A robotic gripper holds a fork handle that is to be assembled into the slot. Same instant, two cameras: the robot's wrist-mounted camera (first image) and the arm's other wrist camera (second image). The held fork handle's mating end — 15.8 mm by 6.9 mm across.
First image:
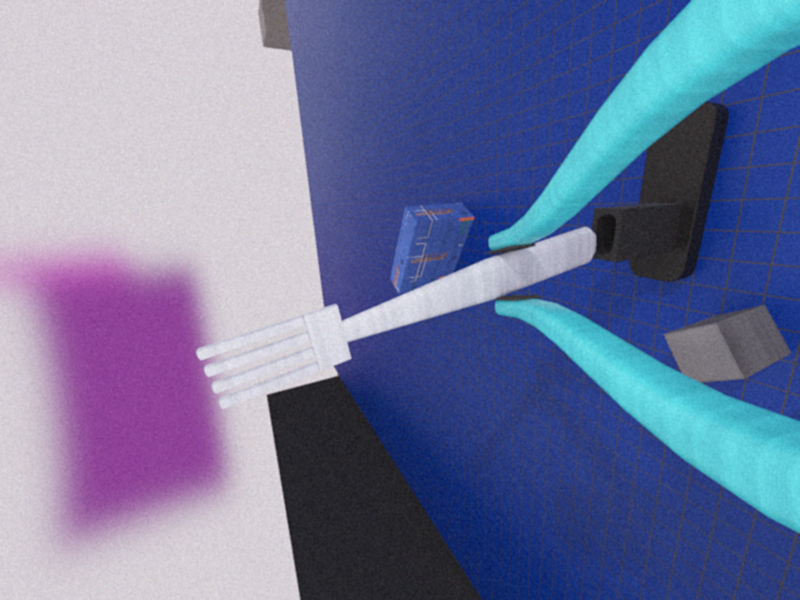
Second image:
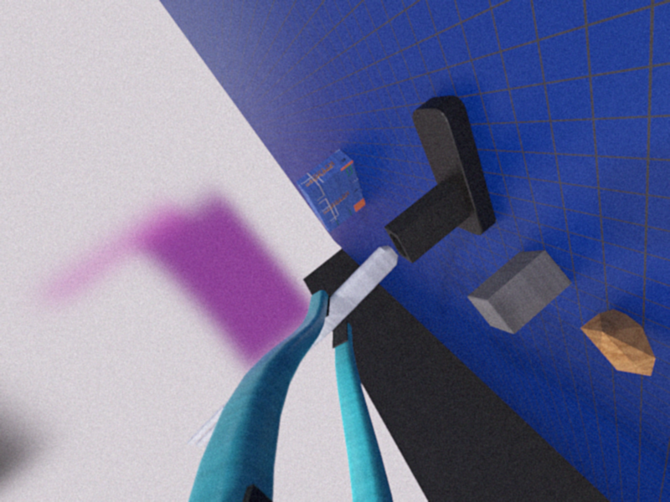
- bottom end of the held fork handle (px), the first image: (591, 243)
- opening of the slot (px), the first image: (604, 234)
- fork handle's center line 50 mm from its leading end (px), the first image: (501, 275)
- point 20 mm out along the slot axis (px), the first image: (572, 239)
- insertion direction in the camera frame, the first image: [0.90, -0.16, 0.41]
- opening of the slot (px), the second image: (398, 245)
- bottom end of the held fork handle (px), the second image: (393, 250)
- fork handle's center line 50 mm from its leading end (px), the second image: (330, 315)
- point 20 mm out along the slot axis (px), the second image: (369, 268)
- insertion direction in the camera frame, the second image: [0.78, -0.62, 0.08]
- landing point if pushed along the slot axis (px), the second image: (397, 247)
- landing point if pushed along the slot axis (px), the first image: (596, 242)

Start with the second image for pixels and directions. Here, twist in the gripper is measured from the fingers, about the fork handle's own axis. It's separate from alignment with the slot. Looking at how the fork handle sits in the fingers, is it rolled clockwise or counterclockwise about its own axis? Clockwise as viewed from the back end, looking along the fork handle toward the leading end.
clockwise

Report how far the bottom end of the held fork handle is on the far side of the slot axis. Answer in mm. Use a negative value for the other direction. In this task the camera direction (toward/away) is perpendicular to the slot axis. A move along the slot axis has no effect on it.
+5.0

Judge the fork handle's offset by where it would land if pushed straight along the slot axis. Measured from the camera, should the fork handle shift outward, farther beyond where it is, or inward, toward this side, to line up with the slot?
Inward

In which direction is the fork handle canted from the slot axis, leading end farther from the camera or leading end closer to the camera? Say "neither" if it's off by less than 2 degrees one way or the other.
closer

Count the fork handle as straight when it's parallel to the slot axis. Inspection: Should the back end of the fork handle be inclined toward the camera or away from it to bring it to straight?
The back end should be inclined 5° toward the camera.

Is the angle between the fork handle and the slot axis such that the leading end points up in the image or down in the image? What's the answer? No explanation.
up

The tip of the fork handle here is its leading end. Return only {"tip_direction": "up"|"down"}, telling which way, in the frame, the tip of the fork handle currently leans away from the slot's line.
{"tip_direction": "up"}
